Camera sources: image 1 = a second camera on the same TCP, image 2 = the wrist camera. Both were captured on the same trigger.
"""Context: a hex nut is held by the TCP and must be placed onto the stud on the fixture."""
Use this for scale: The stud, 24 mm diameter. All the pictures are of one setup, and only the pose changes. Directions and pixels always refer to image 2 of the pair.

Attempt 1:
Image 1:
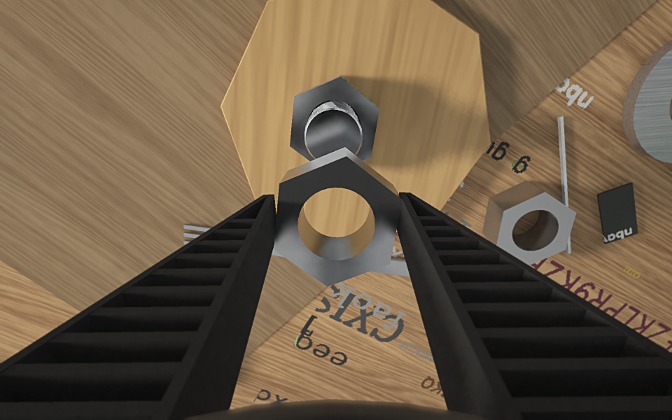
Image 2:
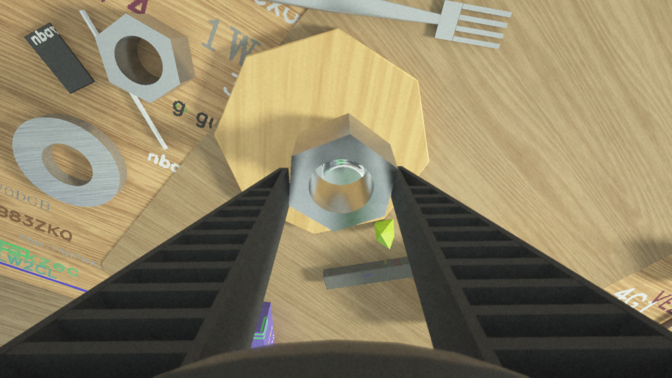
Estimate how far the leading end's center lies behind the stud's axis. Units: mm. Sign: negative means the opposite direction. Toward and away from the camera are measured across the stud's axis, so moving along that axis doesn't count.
-22
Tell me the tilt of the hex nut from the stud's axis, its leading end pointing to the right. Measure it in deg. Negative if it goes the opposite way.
0
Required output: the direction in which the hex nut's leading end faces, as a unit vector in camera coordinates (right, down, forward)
[0.00, -0.54, 0.84]

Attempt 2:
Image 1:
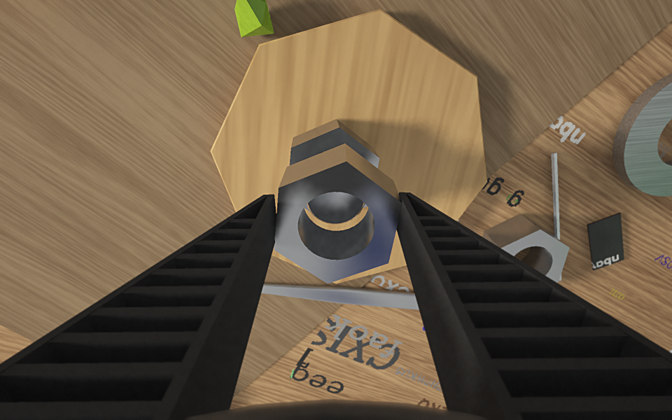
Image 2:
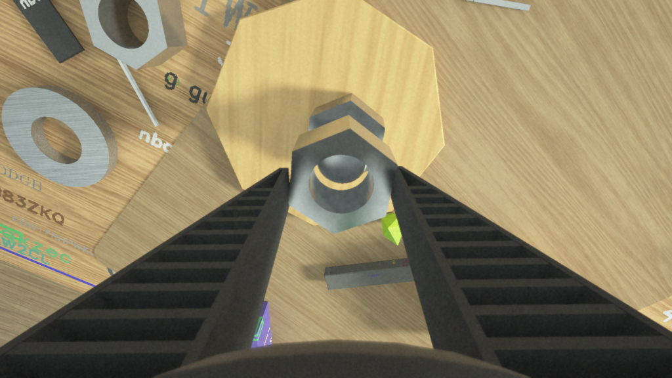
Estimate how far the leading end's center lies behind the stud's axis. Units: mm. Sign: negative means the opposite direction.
0
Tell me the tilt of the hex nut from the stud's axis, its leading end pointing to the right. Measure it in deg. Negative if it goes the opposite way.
-3
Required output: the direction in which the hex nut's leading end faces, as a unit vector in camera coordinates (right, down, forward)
[0.00, -0.43, 0.90]

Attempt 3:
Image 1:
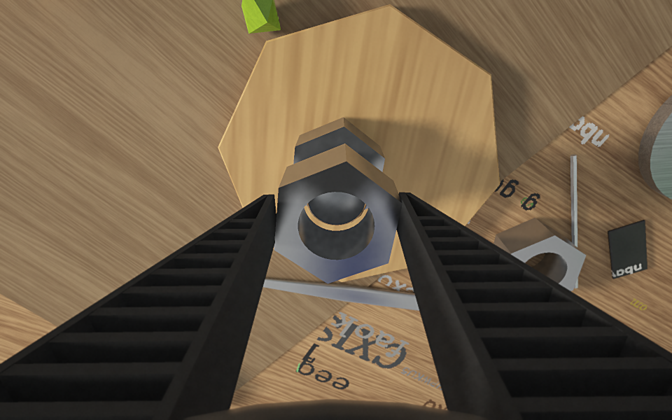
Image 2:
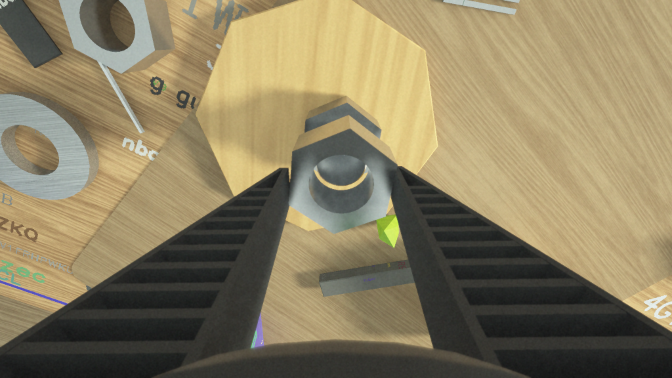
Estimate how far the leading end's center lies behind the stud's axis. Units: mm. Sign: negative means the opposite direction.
0
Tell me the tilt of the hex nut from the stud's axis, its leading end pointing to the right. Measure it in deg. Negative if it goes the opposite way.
0
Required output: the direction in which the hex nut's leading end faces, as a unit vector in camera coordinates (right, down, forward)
[0.00, -0.43, 0.90]

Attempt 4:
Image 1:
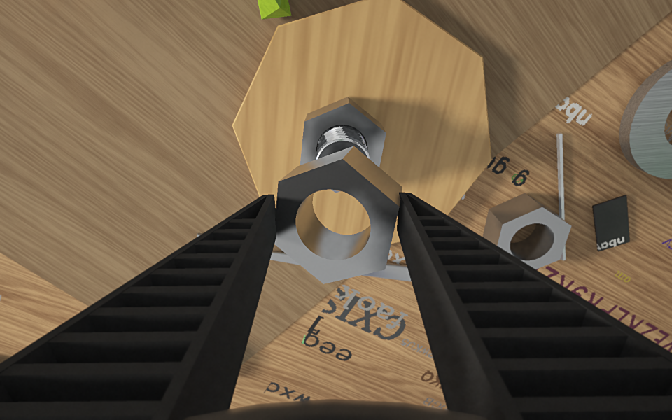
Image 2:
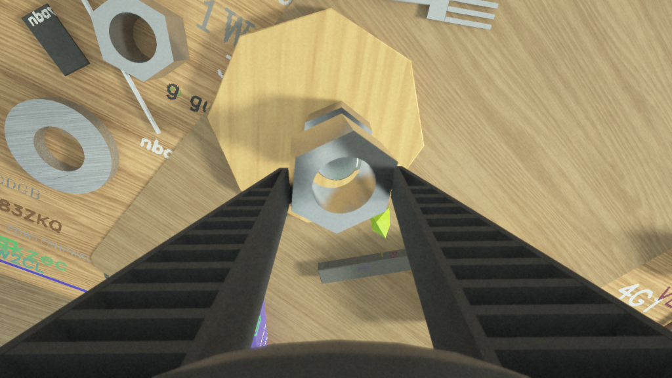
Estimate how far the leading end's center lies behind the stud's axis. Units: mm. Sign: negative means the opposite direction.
-7
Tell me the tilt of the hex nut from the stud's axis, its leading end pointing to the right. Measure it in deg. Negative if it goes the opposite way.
-12
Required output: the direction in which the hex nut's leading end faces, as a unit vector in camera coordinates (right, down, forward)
[-0.21, -0.48, 0.85]
